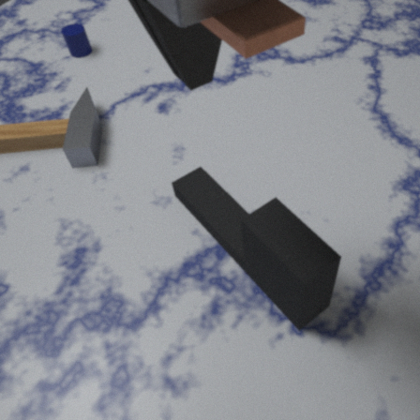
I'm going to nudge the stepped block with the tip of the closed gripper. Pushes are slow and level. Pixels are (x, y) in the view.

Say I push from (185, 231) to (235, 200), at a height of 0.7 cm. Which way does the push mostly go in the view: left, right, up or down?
right

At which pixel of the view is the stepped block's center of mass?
(265, 248)

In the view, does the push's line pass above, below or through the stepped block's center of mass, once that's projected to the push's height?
Above it

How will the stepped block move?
It slides, and turns clockwise by about 35° (seen from above).
